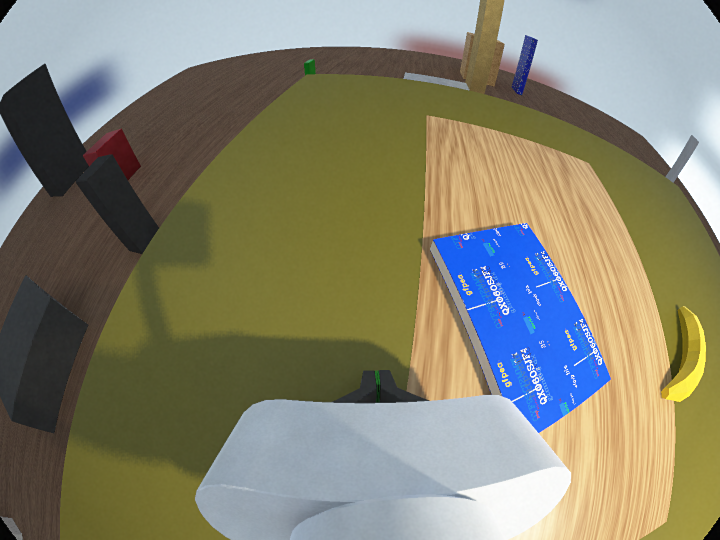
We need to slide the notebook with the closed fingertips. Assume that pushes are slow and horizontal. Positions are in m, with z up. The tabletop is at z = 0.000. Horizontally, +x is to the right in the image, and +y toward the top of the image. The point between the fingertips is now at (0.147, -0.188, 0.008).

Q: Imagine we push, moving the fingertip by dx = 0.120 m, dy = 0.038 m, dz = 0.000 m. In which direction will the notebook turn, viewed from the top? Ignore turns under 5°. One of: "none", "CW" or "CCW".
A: none

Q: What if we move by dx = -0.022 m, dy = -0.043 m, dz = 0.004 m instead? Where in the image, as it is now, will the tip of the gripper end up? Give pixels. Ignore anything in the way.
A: (335, 454)

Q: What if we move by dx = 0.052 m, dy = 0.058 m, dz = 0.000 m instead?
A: (450, 290)
